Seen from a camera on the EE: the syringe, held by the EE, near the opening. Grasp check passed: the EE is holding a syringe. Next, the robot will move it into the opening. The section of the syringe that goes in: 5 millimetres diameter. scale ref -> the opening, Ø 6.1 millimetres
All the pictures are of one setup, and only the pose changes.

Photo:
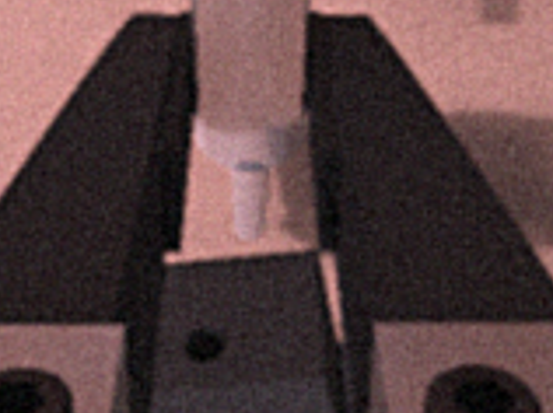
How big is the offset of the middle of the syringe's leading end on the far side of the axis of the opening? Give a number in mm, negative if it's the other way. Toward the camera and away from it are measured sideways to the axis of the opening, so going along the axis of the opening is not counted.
0.9
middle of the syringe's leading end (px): x=250, y=228
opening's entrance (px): x=204, y=343
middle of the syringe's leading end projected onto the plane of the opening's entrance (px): x=274, y=310

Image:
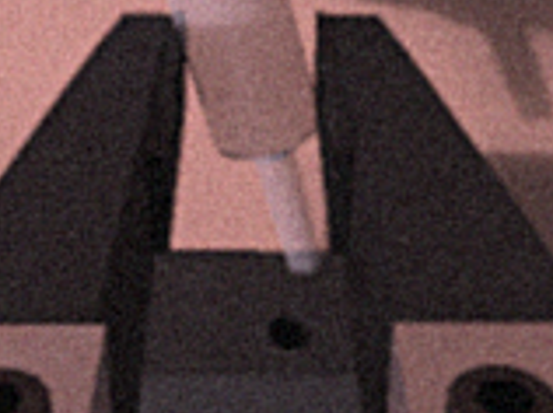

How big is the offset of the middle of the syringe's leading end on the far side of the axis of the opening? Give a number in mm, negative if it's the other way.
2.5
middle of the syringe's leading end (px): x=305, y=262
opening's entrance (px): x=291, y=330
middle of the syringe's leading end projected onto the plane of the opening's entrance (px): x=302, y=315

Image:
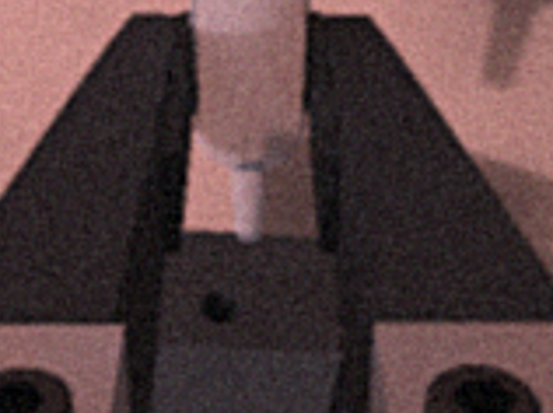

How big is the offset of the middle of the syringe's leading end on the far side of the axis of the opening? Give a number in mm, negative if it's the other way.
-1.5
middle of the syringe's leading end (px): x=250, y=228
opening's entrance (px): x=221, y=306
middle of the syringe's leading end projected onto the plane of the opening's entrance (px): x=235, y=317

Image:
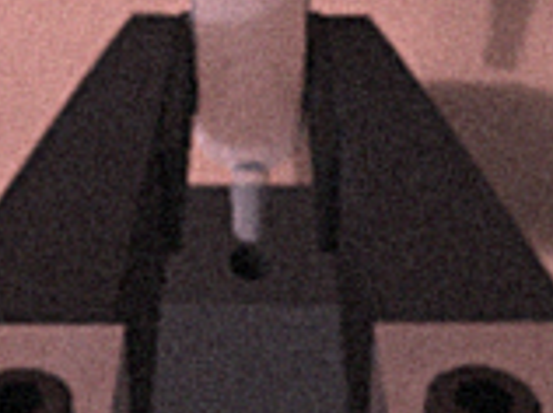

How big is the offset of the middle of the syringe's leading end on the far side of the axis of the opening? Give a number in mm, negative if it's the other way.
0.0
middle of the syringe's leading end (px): x=250, y=228
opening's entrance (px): x=250, y=262
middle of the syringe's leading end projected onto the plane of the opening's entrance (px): x=250, y=262

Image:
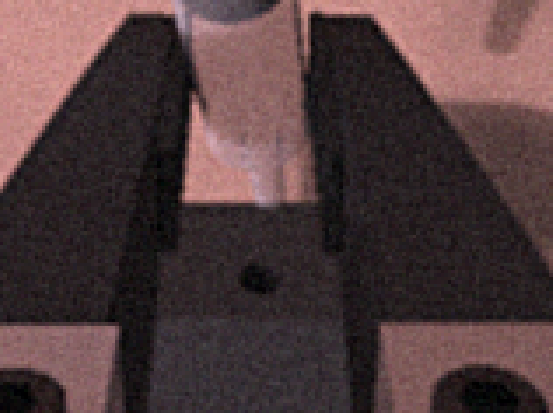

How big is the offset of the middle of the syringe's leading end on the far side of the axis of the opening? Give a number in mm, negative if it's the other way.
2.8
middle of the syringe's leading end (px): x=271, y=195
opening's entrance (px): x=260, y=277
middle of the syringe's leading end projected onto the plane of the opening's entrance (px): x=269, y=261
